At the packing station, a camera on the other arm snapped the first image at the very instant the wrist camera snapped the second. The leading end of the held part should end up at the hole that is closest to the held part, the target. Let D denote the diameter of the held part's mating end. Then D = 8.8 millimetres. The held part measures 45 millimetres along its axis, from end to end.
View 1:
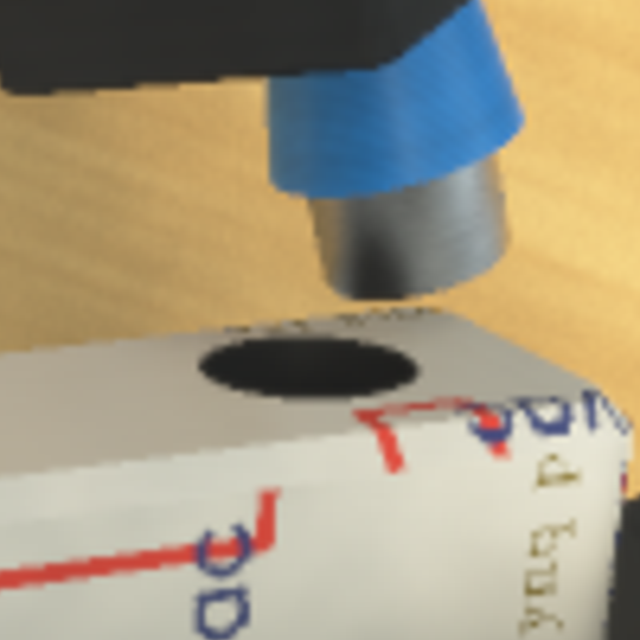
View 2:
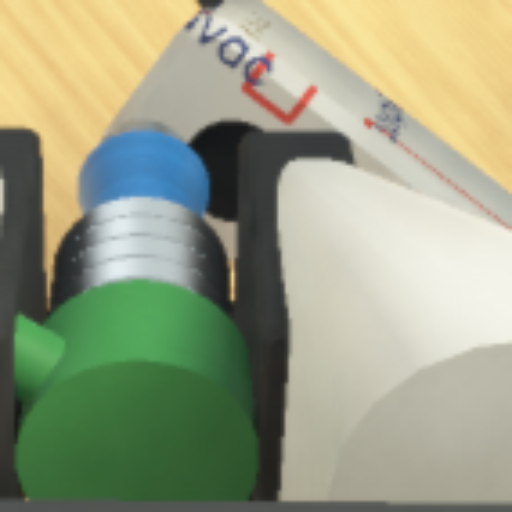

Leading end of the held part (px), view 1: (418, 263)
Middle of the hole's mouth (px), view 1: (308, 366)
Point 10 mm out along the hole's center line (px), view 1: (320, 149)
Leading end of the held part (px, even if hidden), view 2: (143, 161)
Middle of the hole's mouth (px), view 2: (233, 171)
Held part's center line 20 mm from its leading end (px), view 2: (141, 270)
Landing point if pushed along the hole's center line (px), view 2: (151, 151)
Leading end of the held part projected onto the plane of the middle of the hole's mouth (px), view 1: (413, 330)
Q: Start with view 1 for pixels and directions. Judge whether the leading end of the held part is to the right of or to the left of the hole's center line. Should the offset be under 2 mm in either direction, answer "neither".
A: Right
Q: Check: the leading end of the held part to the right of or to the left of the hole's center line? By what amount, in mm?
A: 4.7 mm right
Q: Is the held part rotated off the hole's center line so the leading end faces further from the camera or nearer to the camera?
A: Further
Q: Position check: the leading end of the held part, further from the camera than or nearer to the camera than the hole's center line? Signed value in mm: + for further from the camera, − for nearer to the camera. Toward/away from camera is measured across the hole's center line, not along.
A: 6.4
